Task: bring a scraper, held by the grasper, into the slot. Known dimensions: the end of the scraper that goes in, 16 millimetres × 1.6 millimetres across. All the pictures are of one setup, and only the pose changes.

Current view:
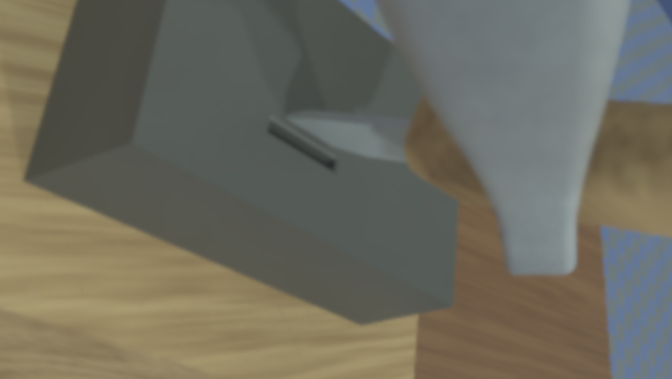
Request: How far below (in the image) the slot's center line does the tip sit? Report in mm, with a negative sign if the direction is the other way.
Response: -2.2
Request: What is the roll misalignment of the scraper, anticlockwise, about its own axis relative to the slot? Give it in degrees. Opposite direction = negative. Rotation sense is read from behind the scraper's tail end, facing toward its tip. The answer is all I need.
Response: 0
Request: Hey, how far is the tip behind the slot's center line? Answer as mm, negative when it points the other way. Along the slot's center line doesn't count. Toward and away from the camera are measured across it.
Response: 2.3
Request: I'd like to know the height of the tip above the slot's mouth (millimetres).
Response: 0.5

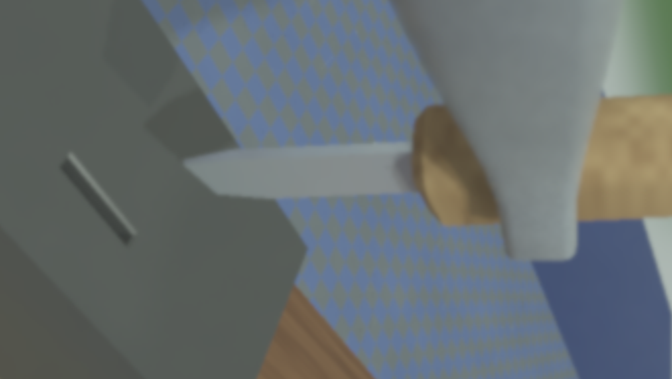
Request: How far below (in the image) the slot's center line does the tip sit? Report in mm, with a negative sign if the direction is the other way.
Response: -0.9
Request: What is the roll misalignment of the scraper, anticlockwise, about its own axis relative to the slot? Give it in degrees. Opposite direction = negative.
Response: 27
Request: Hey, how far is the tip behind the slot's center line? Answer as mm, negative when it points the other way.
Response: 1.5
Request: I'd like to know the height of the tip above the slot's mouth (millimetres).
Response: 17.1

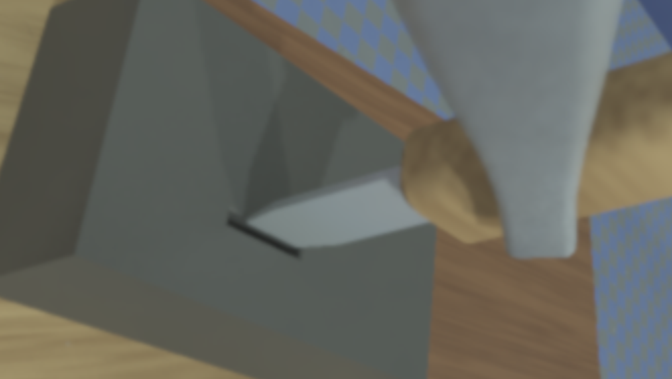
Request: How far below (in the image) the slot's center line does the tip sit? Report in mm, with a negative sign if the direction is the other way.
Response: 0.0
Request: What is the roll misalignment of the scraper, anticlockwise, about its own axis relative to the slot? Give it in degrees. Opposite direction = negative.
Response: 0
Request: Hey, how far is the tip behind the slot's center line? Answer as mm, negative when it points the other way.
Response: 0.0
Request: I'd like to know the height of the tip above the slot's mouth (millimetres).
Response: 1.3

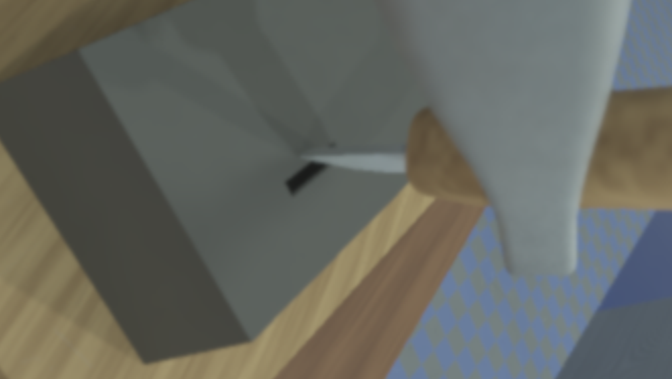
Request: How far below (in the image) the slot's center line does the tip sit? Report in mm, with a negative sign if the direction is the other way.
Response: -0.5
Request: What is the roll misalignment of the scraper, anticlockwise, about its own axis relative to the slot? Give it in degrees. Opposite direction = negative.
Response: -38
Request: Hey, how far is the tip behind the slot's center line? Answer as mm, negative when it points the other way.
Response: 2.1
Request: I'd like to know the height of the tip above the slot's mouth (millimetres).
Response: 1.6

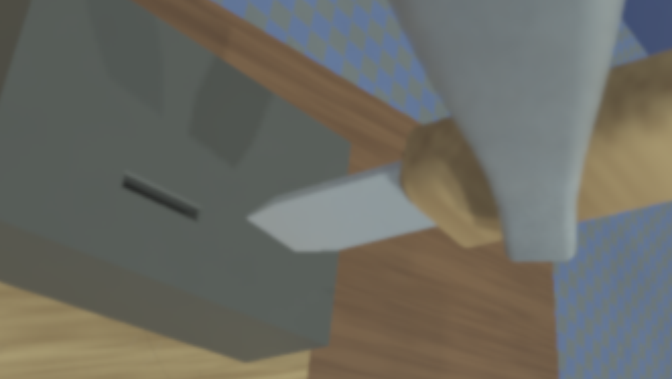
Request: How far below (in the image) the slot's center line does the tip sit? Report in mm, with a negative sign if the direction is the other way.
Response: 11.8
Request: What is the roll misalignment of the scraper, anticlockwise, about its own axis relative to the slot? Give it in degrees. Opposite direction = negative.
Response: -8
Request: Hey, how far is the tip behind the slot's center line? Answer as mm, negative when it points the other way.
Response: -4.7
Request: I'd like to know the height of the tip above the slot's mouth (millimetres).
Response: 26.7

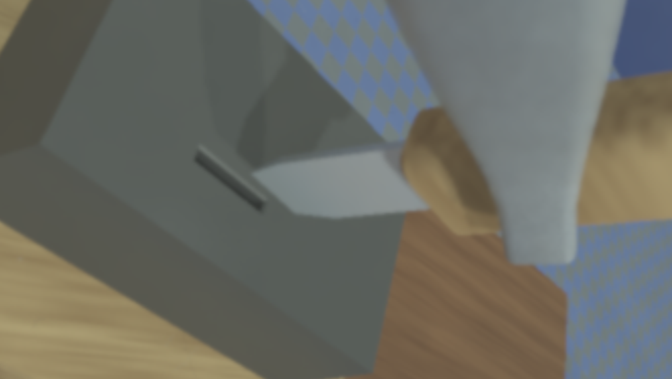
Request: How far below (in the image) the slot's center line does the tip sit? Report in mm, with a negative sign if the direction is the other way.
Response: 3.7
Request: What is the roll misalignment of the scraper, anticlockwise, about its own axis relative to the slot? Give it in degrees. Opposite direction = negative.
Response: -2
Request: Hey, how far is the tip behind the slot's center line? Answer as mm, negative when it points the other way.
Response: 0.6
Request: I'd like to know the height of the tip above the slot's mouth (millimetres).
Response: 7.7

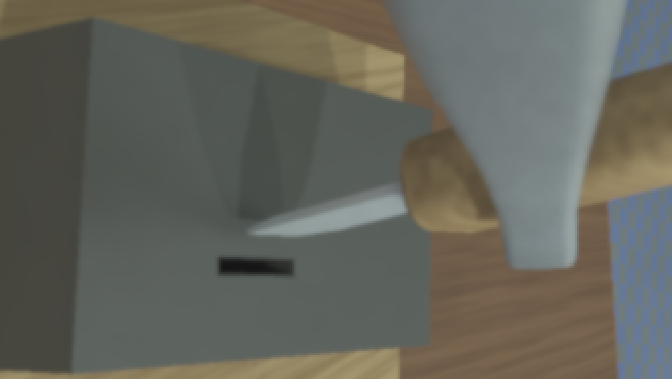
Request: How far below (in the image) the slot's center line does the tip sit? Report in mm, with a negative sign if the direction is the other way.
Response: -5.6
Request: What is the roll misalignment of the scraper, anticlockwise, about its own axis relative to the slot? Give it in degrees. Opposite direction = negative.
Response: 2
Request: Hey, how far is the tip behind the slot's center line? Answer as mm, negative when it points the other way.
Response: 0.7
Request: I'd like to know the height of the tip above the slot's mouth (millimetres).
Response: 2.4

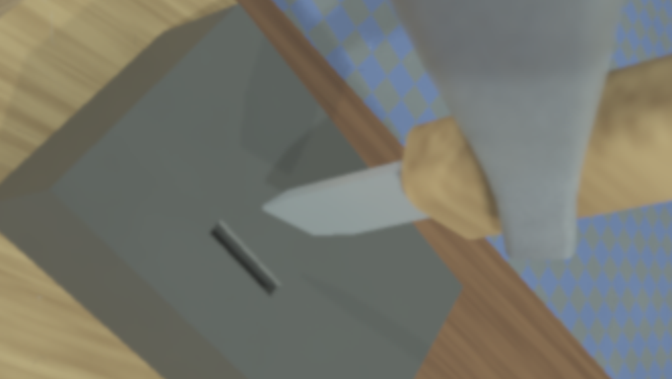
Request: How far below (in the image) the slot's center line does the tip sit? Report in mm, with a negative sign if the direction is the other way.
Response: -5.8
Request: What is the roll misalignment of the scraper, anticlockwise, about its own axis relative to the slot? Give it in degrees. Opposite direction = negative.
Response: 23
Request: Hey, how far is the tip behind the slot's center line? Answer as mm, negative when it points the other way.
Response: 1.4
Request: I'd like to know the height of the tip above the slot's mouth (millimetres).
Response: 11.5
